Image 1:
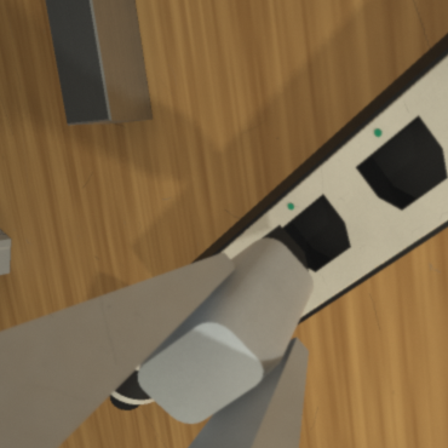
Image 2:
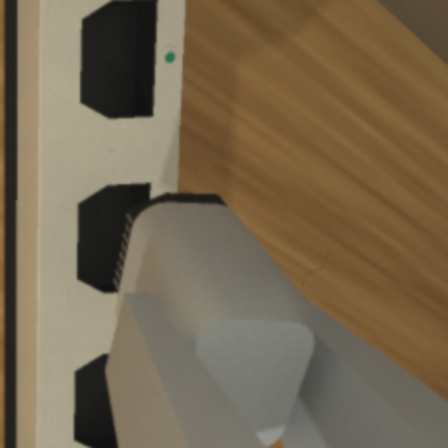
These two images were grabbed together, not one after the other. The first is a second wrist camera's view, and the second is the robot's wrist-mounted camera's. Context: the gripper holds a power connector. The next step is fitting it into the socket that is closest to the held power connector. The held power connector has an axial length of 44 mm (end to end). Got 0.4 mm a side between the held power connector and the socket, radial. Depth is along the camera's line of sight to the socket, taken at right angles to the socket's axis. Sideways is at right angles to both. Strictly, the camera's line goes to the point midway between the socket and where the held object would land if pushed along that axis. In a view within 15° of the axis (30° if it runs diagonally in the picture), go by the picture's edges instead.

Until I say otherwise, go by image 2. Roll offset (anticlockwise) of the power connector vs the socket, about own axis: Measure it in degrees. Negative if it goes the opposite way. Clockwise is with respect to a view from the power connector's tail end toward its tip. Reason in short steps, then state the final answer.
Across its tip, its midline runs from (120, 246) to (202, 249)
Matched to the socket, that would run from (120, 248) to (203, 248)
So it's rolled about 3° clockwise
Answer: -3
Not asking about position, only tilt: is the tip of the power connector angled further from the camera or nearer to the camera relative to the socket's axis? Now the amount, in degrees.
Further, 5°
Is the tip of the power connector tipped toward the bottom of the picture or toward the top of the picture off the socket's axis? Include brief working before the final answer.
Tip at (161, 248)
30 mm back along its center line: (211, 335)
If it were straight, that would be at (260, 274)
The difference has a component of 72.3 px toward the bottom of the picture
At about 6.79 px/mm, that's 72.3 / 6.79 = 10.6 mm
Its tail end leans asin(10.6 / 30) = 21° that way, so its tip points toward the top of the picture
Answer: Up
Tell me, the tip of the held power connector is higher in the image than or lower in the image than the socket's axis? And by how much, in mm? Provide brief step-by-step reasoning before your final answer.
Tip at (161, 248), socket at (113, 239)
Gap along the axis ≈ 20.4 mm
Pushed straight in, it lands at (113, 235)
Its miss has a component of 4.4 px toward the top of the picture
Scale that way ≈ 4.93 px/mm
Offset = 4.4 / 4.93 = 0.9 mm
Answer: Higher, 0.9 mm
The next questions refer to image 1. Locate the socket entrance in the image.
(315, 237)
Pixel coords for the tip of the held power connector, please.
(267, 271)
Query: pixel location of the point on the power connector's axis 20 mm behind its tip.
(241, 311)
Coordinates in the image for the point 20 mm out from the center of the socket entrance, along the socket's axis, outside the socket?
(270, 269)
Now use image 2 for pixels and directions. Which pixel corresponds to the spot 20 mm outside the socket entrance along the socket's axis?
(159, 252)
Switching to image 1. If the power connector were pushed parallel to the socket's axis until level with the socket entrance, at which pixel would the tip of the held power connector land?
(313, 238)
